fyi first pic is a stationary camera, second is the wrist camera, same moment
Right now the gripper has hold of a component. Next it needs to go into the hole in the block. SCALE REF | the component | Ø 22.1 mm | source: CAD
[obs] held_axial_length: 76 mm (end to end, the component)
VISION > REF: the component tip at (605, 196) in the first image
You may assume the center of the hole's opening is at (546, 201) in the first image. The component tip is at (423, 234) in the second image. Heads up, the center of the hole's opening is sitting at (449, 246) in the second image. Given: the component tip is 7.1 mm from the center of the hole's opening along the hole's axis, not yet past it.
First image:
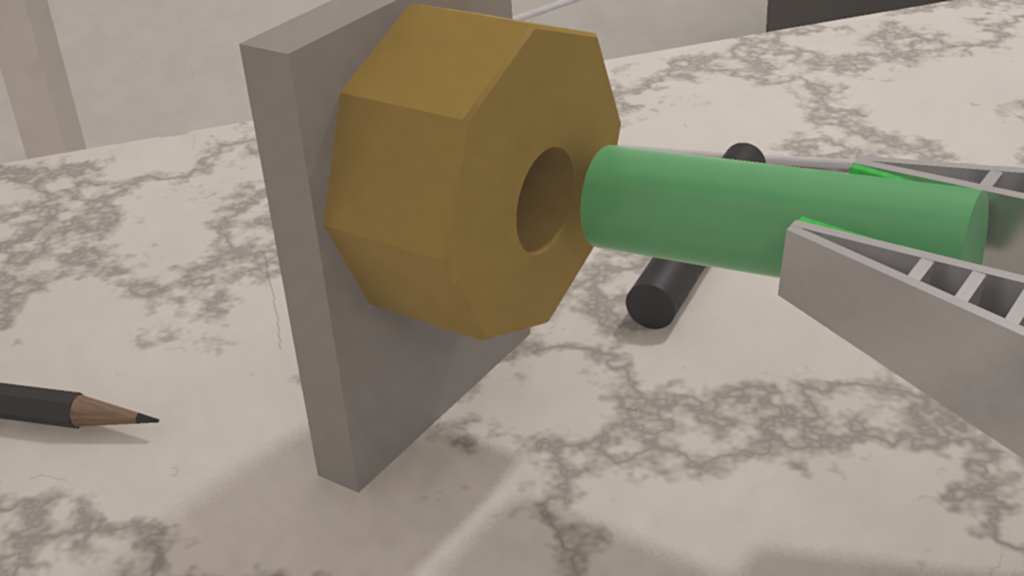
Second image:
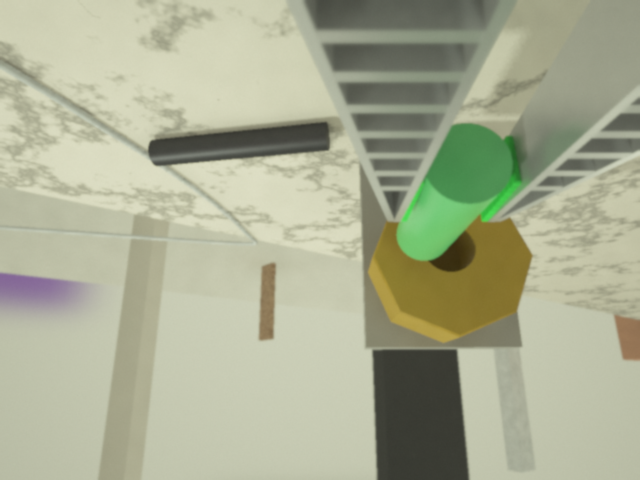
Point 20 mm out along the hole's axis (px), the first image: (631, 222)
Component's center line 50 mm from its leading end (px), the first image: (834, 229)
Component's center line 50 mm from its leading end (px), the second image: (446, 196)
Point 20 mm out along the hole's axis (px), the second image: (461, 231)
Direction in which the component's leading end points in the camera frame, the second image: [0.08, 0.23, 0.97]
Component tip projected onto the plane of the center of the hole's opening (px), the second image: (420, 239)
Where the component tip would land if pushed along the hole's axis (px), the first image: (576, 189)

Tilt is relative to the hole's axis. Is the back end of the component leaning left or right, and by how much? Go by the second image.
Left, 2.5°

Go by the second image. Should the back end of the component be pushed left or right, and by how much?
Right, 2.5°

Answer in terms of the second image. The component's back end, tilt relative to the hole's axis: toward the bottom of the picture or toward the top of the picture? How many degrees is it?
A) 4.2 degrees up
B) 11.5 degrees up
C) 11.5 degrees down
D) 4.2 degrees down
D

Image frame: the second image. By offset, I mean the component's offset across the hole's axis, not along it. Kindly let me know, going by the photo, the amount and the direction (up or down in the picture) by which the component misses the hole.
Up, 3.0 mm

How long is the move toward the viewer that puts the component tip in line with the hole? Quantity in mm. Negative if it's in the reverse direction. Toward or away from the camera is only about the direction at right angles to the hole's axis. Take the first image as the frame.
12.1

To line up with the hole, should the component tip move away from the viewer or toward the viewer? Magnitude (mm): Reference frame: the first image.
Toward, 12.1 mm

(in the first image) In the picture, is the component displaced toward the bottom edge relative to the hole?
No

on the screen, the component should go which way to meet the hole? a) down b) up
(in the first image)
a
